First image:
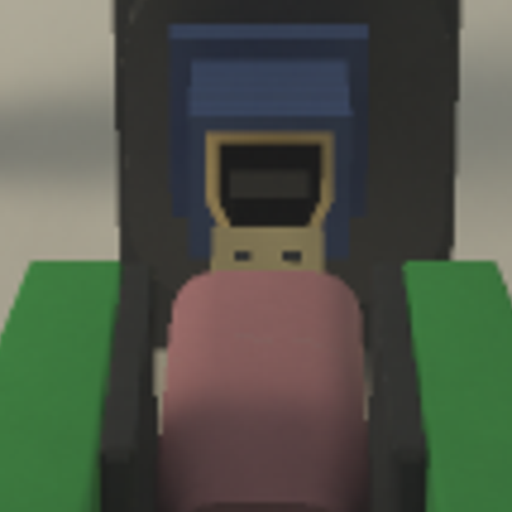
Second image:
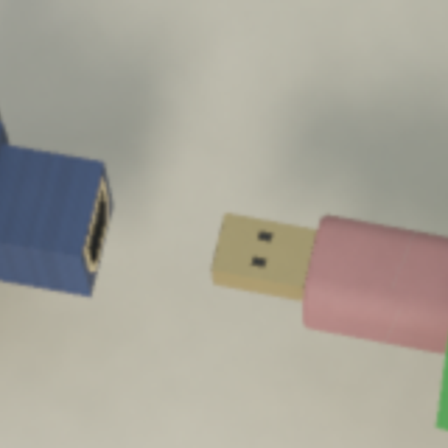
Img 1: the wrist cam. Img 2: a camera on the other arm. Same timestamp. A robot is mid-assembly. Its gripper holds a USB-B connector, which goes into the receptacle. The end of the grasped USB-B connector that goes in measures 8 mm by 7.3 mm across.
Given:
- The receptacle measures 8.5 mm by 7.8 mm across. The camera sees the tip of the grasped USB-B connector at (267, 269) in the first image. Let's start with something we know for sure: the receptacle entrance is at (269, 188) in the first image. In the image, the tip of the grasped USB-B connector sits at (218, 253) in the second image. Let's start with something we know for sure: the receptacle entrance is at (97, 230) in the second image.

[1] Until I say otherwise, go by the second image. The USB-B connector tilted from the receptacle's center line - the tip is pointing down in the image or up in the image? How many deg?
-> up, 1°
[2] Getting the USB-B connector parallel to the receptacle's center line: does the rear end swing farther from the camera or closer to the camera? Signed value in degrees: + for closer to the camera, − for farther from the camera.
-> 0
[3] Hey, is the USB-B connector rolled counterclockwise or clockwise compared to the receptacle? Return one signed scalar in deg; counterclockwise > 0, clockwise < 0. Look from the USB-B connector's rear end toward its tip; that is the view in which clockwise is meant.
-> 0
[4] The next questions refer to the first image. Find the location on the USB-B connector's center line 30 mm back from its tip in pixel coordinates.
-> (263, 470)
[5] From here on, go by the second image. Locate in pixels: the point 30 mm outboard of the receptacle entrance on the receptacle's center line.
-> (332, 272)
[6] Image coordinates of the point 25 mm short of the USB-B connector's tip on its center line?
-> (414, 290)
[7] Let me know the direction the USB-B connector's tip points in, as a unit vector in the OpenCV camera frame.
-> [-0.98, -0.19, 0.06]
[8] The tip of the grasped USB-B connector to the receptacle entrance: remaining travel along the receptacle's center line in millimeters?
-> 15.5 mm
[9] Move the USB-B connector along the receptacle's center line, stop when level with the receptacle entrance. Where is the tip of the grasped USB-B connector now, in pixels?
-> (97, 231)
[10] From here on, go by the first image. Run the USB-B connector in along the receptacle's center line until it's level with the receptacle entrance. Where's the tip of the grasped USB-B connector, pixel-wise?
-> (267, 188)
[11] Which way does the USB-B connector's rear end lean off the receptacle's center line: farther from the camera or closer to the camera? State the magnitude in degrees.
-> 0°
